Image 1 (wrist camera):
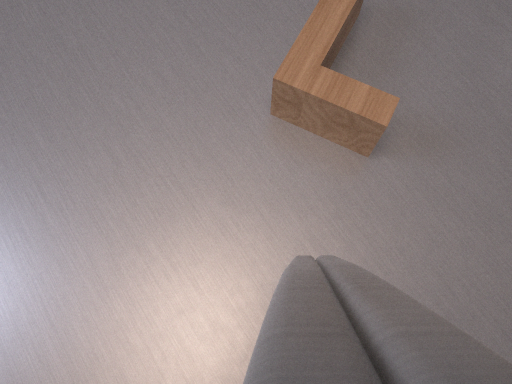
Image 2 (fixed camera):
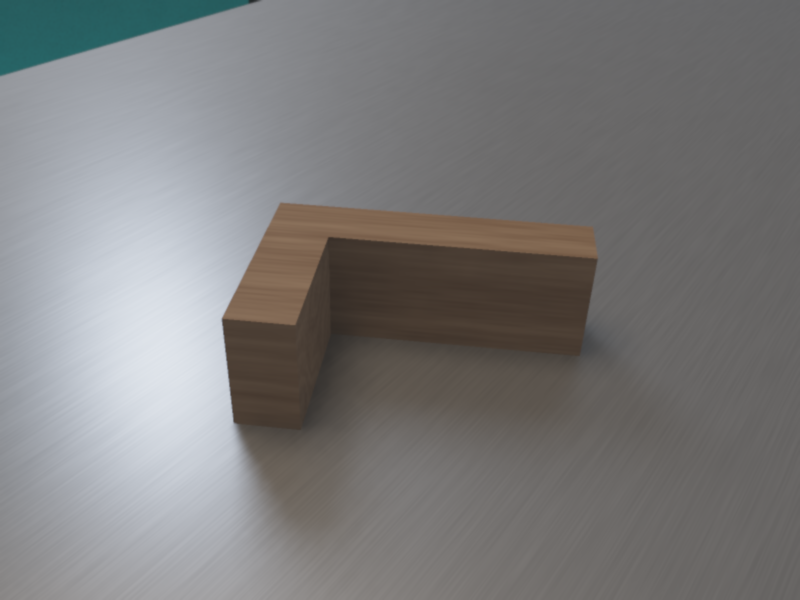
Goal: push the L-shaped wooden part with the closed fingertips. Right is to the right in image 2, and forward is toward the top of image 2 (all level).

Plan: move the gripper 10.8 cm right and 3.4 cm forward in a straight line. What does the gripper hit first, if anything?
Nothing
